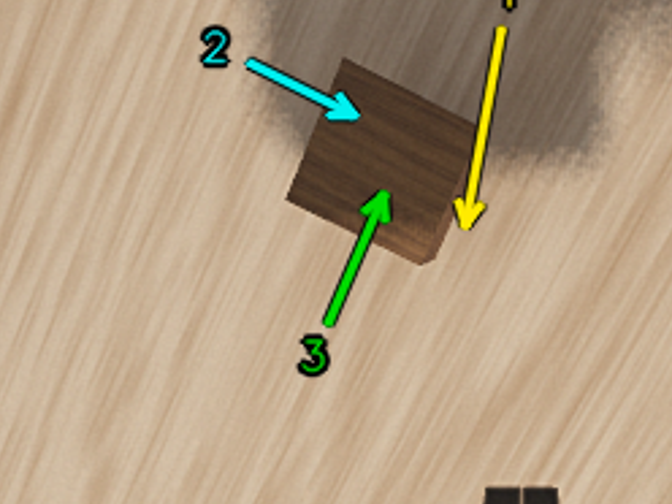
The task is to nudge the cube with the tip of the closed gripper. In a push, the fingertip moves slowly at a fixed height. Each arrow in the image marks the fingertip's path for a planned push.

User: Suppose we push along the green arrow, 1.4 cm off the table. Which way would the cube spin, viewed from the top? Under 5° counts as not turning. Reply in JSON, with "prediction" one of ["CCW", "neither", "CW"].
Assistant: {"prediction": "neither"}
